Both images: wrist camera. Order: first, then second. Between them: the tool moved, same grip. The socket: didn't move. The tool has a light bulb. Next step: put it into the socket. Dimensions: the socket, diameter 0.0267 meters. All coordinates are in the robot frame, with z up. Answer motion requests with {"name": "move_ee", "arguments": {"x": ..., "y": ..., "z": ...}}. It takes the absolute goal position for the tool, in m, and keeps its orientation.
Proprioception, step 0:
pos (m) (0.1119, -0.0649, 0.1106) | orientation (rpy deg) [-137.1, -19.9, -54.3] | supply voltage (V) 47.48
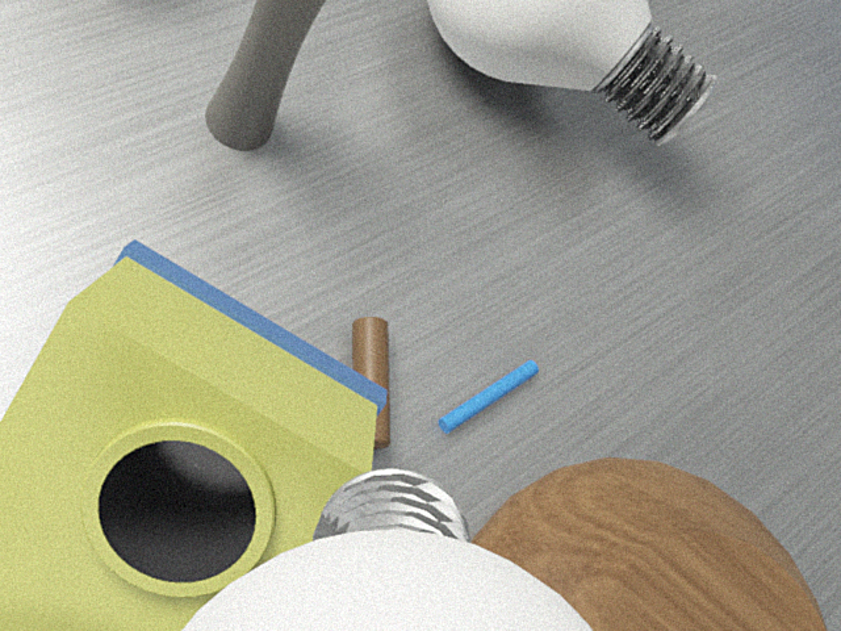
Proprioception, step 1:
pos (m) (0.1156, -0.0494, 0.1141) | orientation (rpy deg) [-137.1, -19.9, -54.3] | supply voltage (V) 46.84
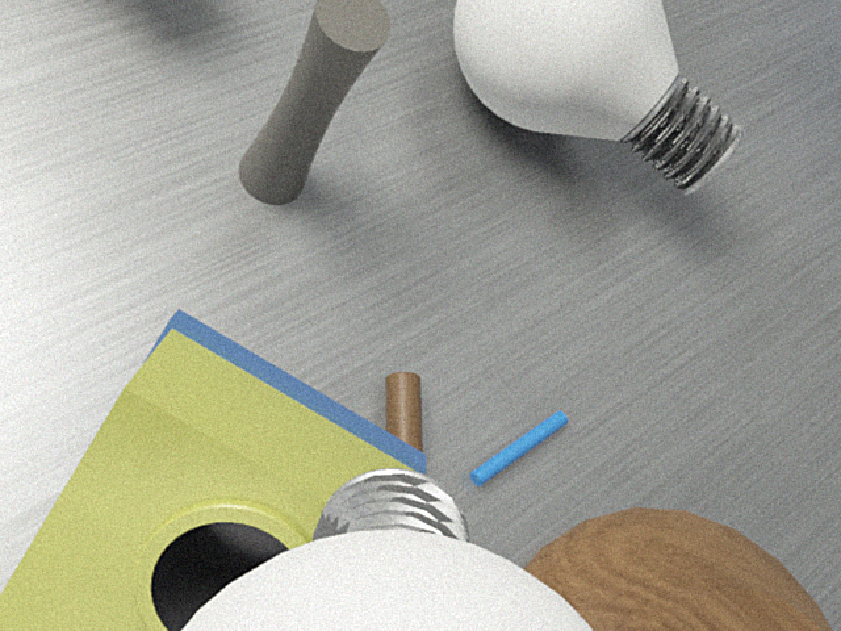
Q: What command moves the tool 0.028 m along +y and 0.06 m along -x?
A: {"name": "move_ee", "arguments": {"x": 0.0556, "y": -0.0214, "z": 0.1141}}
